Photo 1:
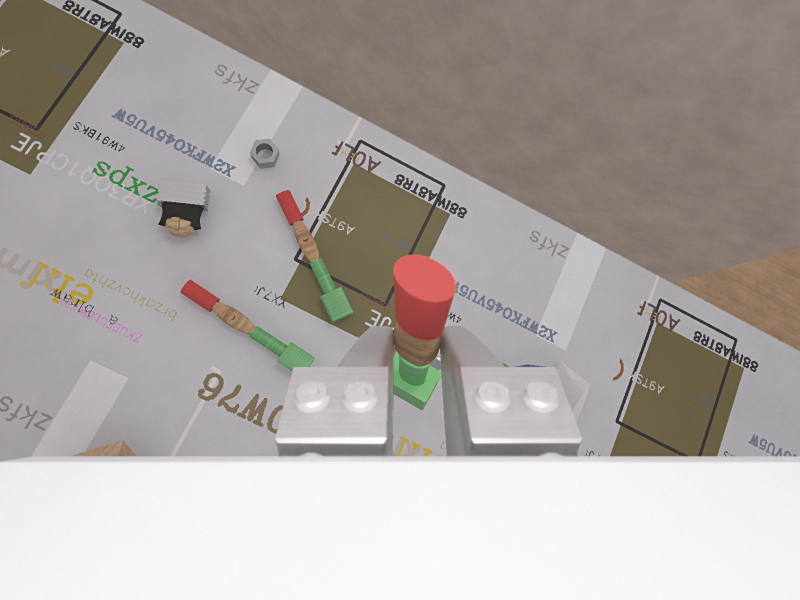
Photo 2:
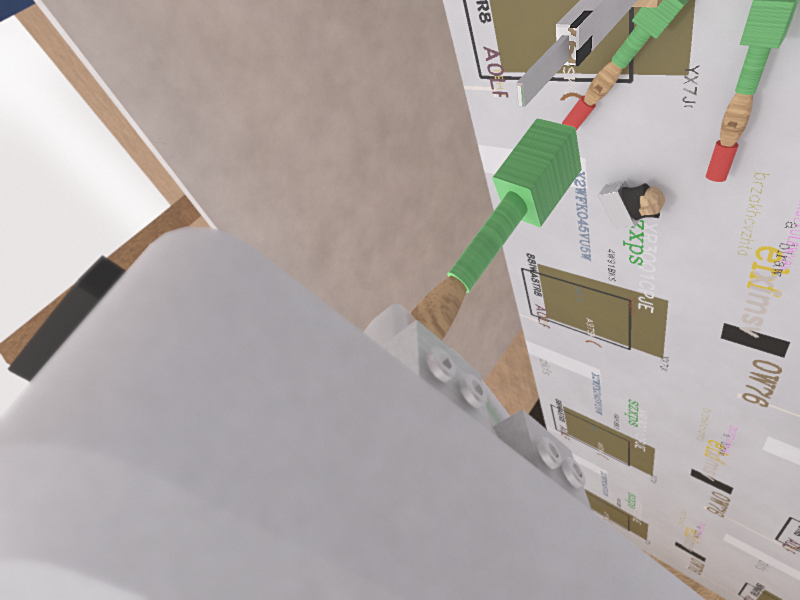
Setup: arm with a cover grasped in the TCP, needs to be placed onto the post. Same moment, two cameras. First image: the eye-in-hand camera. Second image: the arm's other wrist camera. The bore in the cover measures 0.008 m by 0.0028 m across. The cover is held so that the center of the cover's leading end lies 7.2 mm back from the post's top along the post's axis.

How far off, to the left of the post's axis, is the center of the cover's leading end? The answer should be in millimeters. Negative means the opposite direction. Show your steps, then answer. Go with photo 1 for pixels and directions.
Leading end at (410, 386), post at (443, 361)
Gap along the axis ≈ 7.2 mm
Pushed straight on, it lands at (407, 385)
Its miss has a component of 36.7 px to the left
Scale that way ≈ 2.42 px/mm
Offset = 36.7 / 2.42 = 15.2 mm
So: 15.2
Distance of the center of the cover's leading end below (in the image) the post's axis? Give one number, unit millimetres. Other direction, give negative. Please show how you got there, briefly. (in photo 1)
Leading end at (410, 386), post at (443, 361)
Gap along the axis ≈ 7.2 mm
Pushed straight on, it lands at (407, 385)
Its miss has a component of 24.2 px toward the bottom of the picture
Scale that way ≈ 2.5 px/mm
Offset = 24.2 / 2.5 = 9.7 mm
So: 9.7
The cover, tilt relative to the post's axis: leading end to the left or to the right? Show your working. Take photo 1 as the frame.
Leading end at (410, 386)
50 mm back along its center line: (414, 355)
If it were straight, that would be at (442, 388)
The difference has a component of 26.1 px to the left
At about 3.38 px/mm, that's 26.1 / 3.38 = 7.7 mm
Its rear end leans asin(7.7 / 50) = 9° that way, so its leading end points to the right
So: Right
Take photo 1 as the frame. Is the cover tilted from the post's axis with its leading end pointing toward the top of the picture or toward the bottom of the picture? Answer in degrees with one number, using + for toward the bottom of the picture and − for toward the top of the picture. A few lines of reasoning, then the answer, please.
Leading end at (410, 386)
50 mm back along its center line: (414, 355)
If it were straight, that would be at (442, 388)
The difference has a component of 32.8 px toward the top of the picture
At about 3.5 px/mm, that's 32.8 / 3.5 = 9.4 mm
Its rear end leans asin(9.4 / 50) = 11° that way, so its leading end points toward the bottom of the picture
So: 11
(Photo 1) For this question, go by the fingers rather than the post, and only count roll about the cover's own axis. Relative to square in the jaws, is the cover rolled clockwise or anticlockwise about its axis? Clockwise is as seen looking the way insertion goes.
Clockwise
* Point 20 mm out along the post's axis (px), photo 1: (457, 359)
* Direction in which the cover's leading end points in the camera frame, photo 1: [0.00, 0.34, 0.94]
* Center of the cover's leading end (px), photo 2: (559, 144)
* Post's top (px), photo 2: (519, 96)
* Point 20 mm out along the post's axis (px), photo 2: (482, 135)
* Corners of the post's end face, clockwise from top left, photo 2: (517, 85), (520, 86), (522, 106), (518, 105)
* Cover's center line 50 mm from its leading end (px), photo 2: (456, 286)
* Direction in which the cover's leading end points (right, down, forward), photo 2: [0.59, -0.79, 0.15]
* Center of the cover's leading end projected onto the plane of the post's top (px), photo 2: (572, 129)
